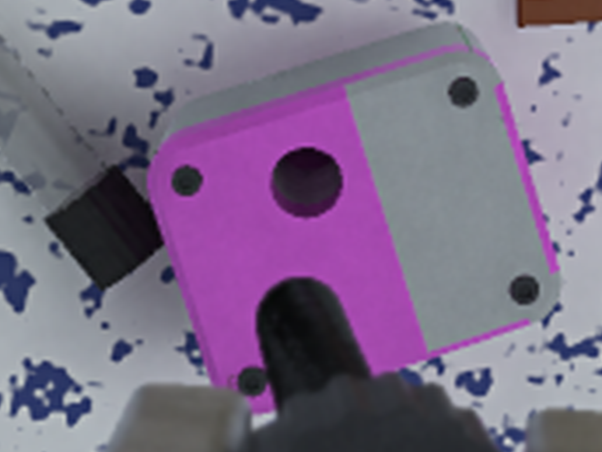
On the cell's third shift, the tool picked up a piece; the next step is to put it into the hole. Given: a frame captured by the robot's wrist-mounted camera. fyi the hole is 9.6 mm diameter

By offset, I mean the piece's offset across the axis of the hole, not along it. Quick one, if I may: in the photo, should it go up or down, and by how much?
Down, 5 mm

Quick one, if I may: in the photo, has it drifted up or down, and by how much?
Up, 5 mm

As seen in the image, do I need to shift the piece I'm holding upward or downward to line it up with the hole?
downward

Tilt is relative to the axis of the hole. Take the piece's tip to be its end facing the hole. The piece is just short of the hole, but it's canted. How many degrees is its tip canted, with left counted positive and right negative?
+7°

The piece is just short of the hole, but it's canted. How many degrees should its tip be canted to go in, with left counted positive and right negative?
-7°

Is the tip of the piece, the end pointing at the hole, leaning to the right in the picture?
No
